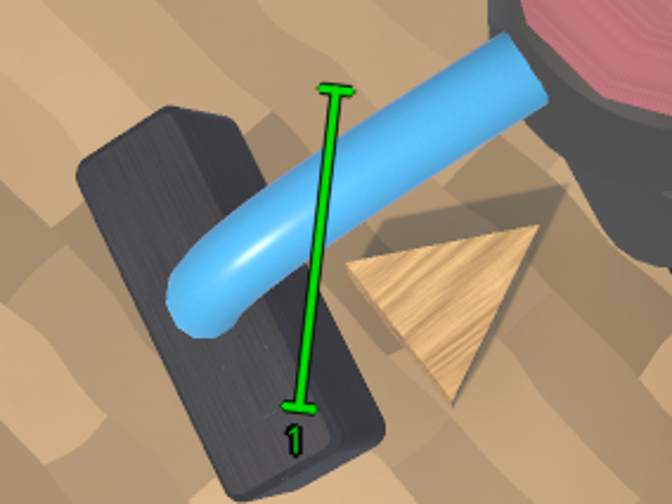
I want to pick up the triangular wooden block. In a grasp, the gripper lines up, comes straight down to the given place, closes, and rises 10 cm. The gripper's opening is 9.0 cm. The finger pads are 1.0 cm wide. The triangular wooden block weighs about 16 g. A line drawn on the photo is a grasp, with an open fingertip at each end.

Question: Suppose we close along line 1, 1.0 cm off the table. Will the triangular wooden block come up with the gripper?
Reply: No.
